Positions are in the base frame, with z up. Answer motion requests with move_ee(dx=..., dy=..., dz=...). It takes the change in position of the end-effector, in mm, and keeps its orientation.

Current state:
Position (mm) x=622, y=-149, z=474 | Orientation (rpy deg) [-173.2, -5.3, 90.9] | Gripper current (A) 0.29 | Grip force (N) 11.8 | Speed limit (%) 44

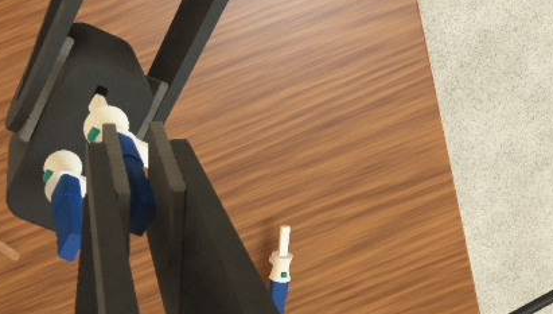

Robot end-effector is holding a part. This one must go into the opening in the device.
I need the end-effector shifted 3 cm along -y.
move_ee(dx=0, dy=-30, dz=0)
